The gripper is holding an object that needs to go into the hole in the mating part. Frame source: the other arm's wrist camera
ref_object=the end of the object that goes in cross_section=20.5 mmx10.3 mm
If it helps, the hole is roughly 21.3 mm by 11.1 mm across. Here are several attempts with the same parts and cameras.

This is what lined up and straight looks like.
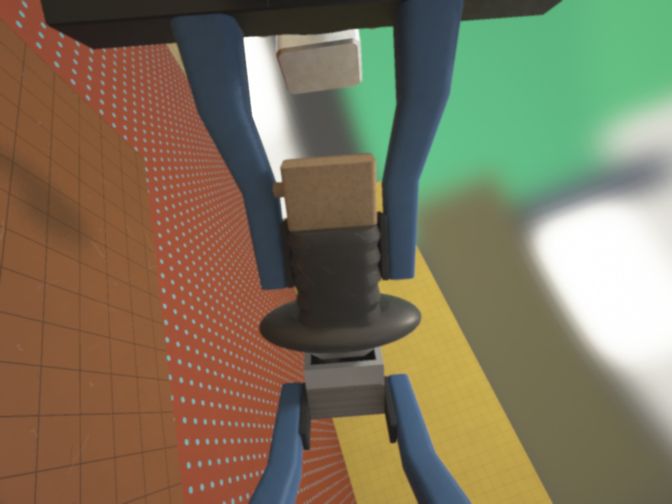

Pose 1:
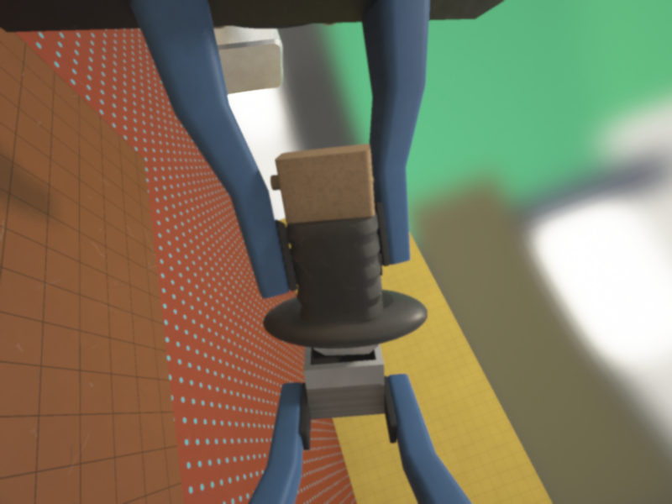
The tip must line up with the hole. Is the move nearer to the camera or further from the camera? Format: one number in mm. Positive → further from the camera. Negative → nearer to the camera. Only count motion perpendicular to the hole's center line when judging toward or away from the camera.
1.2
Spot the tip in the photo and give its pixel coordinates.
(347, 347)
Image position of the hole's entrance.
(342, 350)

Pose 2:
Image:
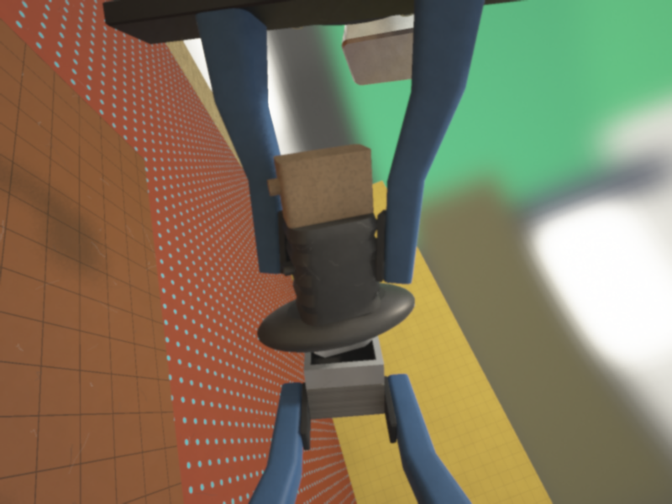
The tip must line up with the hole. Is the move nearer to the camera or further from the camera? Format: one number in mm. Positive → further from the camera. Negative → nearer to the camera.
-0.4
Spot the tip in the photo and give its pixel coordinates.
(342, 344)
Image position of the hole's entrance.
(342, 350)

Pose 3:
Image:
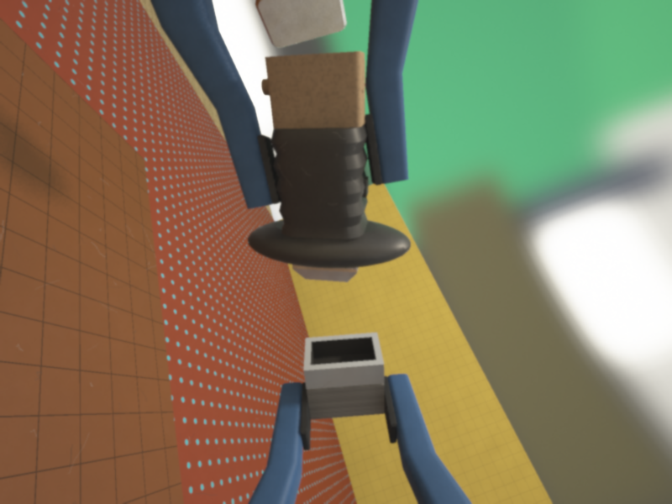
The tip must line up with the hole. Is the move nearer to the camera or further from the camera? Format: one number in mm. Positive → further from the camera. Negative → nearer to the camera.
-9.6
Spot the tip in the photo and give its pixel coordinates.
(328, 275)
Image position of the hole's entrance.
(342, 350)

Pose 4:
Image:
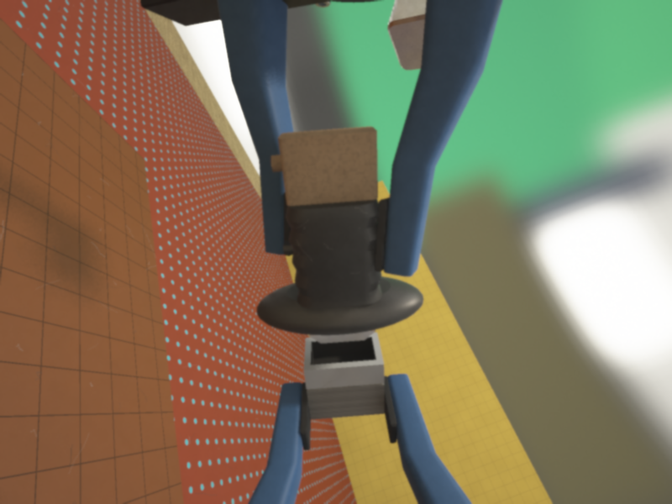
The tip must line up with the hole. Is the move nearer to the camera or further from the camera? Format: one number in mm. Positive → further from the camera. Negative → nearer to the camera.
0.1
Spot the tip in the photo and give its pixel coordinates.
(342, 334)
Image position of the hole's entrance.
(342, 350)

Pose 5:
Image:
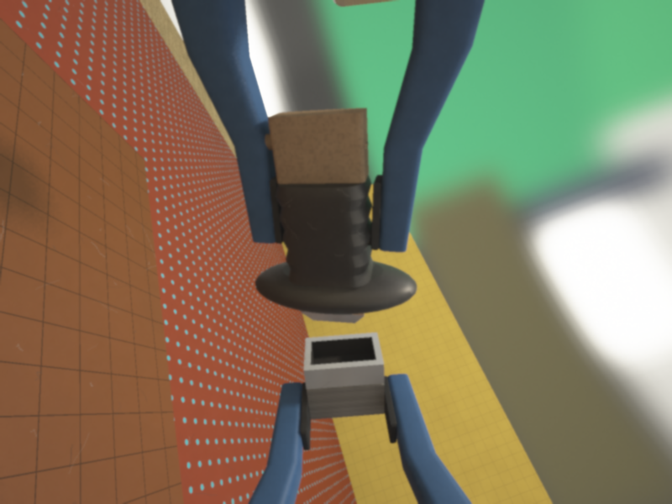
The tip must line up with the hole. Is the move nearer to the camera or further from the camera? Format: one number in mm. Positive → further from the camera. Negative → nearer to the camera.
-4.7
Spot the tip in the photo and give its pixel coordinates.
(335, 315)
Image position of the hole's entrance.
(342, 350)

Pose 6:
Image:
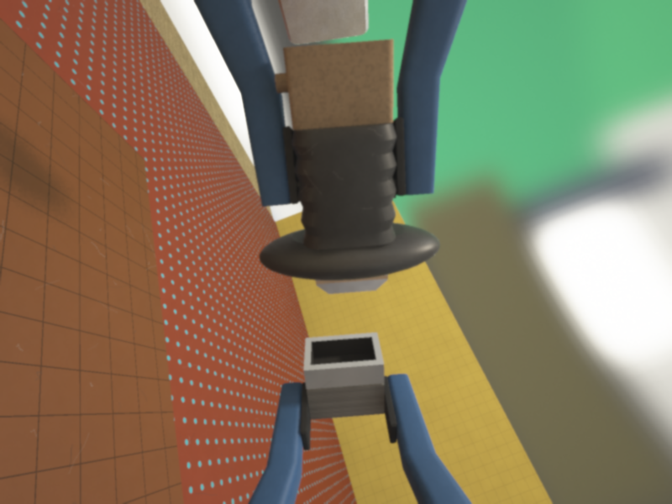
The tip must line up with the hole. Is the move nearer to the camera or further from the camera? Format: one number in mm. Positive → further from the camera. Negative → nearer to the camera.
-0.3
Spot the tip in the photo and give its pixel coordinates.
(351, 286)
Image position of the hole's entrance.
(342, 350)

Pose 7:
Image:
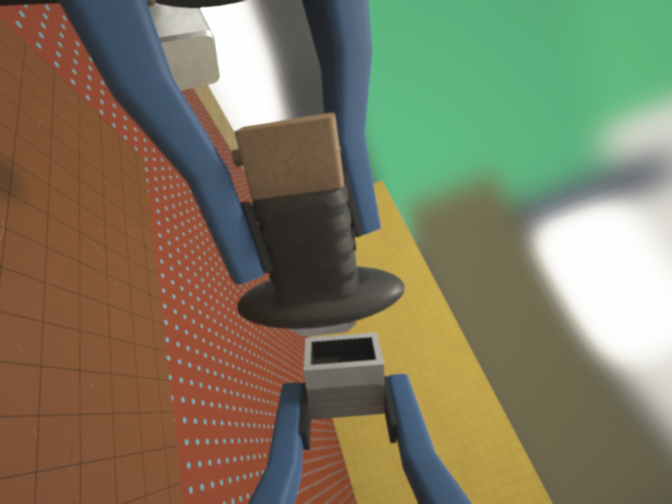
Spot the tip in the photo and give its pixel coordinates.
(325, 327)
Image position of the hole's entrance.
(342, 350)
